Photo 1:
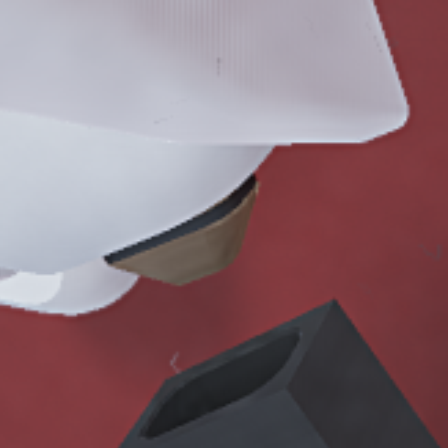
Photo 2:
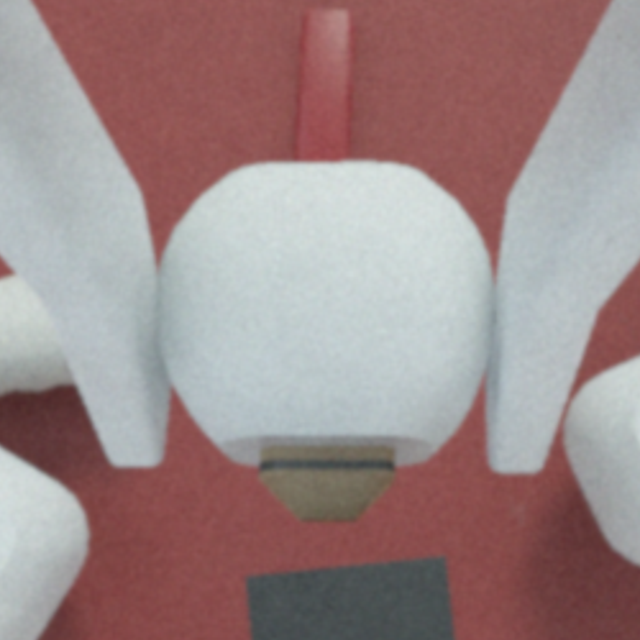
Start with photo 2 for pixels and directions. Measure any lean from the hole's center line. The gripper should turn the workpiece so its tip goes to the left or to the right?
So the tip goes to the right.

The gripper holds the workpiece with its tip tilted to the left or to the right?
The tip is tilted to the left.

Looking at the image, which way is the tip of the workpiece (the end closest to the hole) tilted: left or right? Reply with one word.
left

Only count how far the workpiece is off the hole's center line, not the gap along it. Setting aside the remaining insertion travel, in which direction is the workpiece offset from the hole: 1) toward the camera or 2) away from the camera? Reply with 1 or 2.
2

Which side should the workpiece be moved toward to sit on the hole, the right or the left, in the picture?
right

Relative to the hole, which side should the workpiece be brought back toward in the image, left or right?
Right
